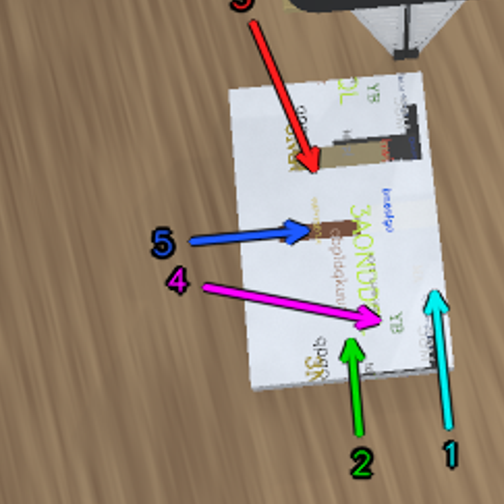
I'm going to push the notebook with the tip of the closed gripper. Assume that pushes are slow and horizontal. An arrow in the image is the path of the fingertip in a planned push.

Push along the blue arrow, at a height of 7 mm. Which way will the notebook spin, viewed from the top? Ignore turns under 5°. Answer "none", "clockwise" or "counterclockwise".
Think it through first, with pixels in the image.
The push goes from (192, 241) to (305, 230).
In the image, it goes mostly right.
The center of mass is at (339, 228).
The push's line passes through the center of mass.
Pushing right, through the center of mass, slides it with almost no turn.
Answer: none
